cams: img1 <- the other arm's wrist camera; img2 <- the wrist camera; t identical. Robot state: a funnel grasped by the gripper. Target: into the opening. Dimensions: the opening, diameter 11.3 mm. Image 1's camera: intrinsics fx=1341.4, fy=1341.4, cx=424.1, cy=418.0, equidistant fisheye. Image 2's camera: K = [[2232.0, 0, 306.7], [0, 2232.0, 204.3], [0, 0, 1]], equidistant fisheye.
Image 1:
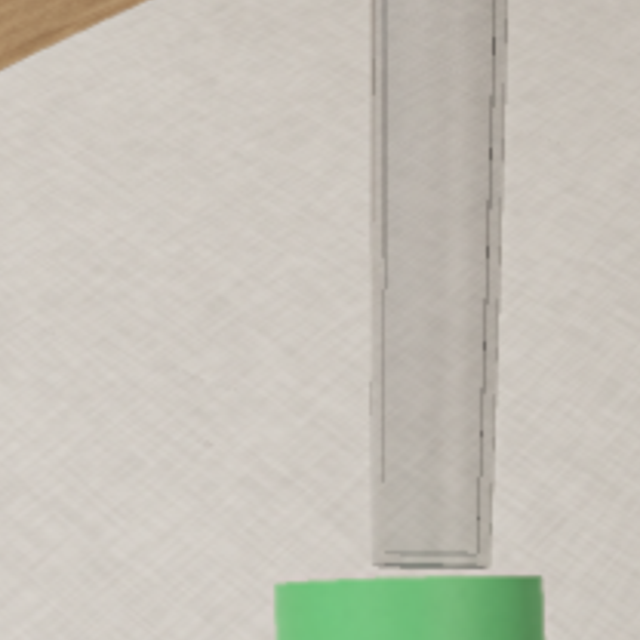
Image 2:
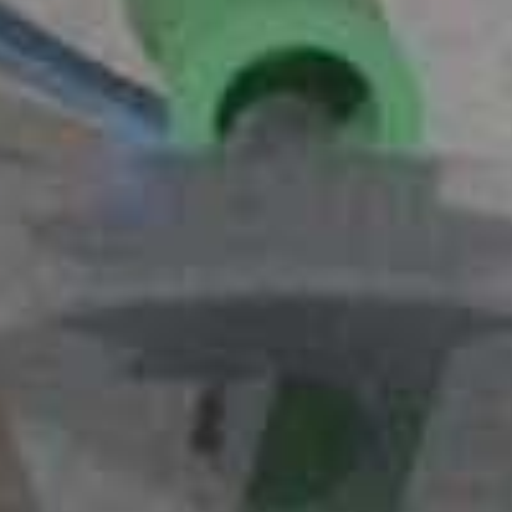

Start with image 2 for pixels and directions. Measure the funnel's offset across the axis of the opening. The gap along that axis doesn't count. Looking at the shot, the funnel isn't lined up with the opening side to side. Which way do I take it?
Right
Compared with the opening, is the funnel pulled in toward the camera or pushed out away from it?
Pushed out
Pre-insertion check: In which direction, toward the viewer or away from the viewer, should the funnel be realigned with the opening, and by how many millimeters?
Toward the viewer, 1 mm
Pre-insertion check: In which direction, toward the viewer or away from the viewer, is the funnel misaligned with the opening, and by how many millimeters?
Away from the viewer, 1 mm
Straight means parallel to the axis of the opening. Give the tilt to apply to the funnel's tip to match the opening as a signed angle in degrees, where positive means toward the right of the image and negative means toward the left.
-6°
